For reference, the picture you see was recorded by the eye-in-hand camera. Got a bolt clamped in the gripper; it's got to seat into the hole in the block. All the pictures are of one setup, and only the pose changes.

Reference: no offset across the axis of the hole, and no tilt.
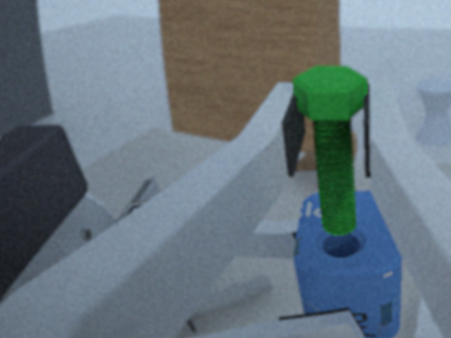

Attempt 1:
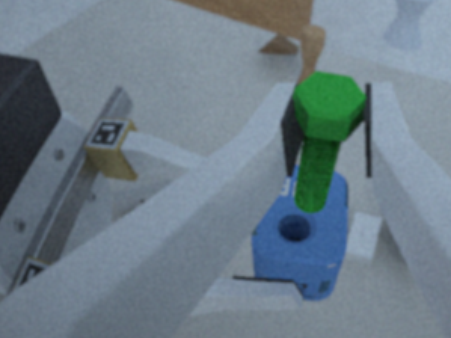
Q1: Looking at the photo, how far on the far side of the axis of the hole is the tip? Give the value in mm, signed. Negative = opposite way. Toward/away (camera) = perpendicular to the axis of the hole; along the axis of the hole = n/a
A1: 1.7
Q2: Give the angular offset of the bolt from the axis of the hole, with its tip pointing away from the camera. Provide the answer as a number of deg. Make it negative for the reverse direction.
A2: -1
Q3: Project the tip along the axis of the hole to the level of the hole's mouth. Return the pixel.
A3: [306, 221]

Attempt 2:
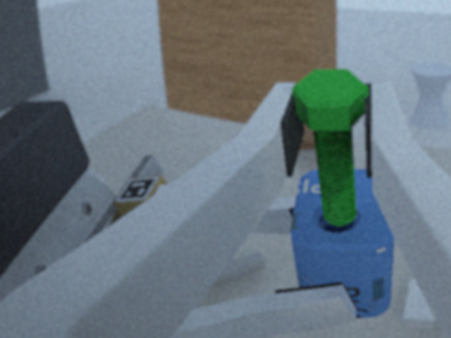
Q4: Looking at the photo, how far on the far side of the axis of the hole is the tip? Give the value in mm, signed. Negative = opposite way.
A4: -1.5
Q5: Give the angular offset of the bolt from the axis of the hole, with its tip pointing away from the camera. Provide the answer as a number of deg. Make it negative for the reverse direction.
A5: 7
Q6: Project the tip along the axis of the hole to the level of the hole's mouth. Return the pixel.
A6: [340, 220]

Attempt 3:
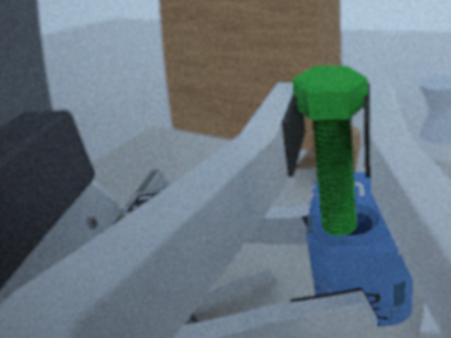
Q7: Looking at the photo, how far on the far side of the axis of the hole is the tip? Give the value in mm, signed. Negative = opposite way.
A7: -2.5
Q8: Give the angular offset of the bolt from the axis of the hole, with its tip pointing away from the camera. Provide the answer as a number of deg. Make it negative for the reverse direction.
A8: 0
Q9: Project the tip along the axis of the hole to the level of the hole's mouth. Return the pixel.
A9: [339, 226]

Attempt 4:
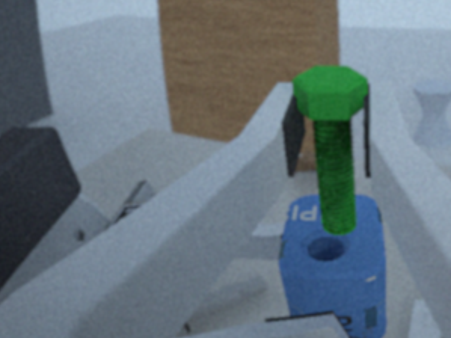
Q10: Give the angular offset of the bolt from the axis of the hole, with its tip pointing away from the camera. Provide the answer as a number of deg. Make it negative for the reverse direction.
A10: 0
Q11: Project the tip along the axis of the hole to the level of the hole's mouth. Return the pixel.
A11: [341, 244]

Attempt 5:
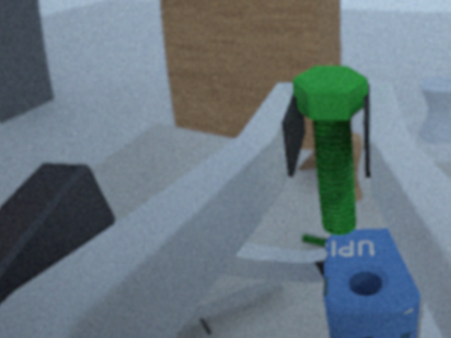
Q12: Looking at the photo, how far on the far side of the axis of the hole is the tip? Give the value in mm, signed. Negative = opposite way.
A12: -0.8
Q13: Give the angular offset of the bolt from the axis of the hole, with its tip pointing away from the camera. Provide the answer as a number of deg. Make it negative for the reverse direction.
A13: -3
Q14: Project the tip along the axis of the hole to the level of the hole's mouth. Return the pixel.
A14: [344, 283]

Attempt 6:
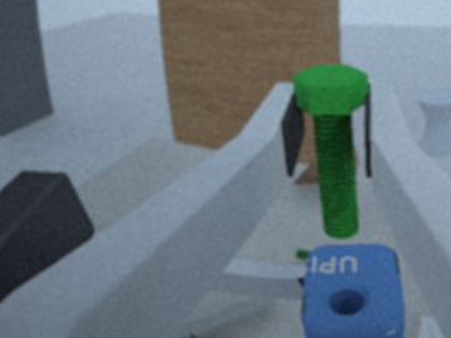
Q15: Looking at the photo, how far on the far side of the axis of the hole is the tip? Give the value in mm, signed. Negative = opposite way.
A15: 3.8
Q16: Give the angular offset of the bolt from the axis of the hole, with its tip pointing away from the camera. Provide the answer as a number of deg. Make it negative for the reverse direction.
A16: -5
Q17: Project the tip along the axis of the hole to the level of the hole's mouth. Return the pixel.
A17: [346, 287]
